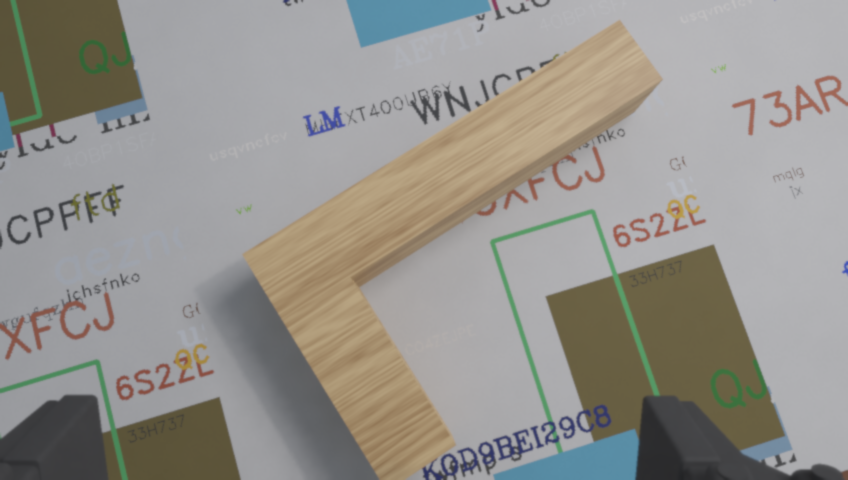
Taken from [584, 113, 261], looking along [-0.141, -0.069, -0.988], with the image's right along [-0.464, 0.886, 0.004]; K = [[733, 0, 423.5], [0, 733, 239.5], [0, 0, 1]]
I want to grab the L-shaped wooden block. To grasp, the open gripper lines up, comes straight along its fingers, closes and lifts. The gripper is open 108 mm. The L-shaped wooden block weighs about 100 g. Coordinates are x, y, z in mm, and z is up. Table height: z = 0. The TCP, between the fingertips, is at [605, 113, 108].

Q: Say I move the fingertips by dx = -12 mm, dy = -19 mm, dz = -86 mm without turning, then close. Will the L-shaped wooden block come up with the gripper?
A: Yes

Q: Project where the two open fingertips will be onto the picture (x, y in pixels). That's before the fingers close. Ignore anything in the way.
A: [186, 353] and [521, 353]

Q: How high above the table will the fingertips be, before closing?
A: 22 mm

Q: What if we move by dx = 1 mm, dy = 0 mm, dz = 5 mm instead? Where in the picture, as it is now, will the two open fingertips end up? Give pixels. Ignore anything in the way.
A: [92, 456] and [641, 457]

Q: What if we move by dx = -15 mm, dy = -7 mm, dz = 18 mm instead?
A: [74, 363] and [663, 364]
